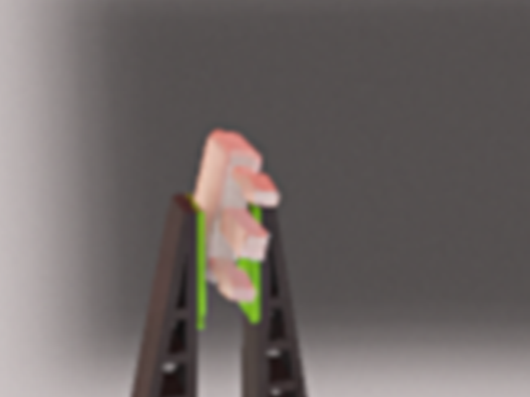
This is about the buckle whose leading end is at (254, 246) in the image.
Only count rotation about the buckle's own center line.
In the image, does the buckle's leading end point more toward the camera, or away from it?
toward
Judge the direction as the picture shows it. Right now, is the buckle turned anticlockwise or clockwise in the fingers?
clockwise
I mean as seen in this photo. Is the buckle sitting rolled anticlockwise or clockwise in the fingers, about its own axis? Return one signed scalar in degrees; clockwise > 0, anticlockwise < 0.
13
